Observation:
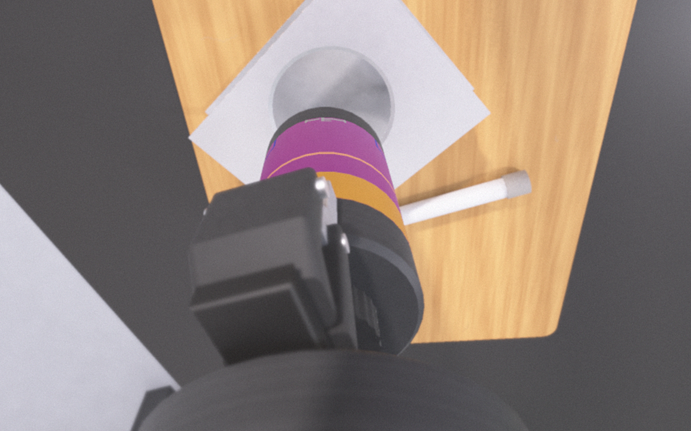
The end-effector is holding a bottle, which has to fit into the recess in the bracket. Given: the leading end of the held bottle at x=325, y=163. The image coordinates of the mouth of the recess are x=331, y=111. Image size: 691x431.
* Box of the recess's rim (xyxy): [272, 50, 391, 165]
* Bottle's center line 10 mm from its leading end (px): x=325, y=172
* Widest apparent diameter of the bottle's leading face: 109 px
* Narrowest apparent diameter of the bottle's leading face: 100 px
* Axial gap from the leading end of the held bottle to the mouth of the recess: 38.9 mm
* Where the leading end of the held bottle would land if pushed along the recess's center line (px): x=327, y=130
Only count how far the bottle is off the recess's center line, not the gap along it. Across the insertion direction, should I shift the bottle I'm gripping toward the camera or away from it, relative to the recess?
I should shift it toward the camera.
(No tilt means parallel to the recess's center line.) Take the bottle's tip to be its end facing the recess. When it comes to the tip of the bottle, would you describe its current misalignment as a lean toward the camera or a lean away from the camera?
Away
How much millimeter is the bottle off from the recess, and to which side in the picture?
1.6 mm to the left
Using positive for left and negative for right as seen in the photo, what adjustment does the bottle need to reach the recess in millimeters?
-1.6 mm
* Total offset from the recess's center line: 10.5 mm
